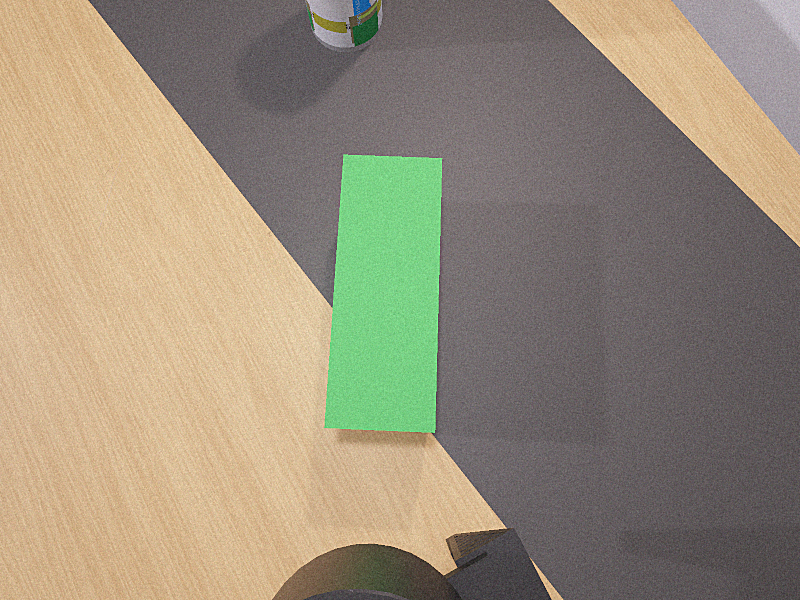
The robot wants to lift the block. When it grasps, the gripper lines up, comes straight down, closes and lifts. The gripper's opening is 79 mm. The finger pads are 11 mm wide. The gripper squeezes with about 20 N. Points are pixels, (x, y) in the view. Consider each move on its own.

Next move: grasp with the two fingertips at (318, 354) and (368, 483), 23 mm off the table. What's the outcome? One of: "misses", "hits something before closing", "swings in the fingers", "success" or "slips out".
slips out

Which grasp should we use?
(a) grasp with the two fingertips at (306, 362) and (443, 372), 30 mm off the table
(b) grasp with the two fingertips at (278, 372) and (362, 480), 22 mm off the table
(a)

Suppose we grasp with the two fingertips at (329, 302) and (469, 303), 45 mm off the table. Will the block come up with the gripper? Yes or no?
Yes
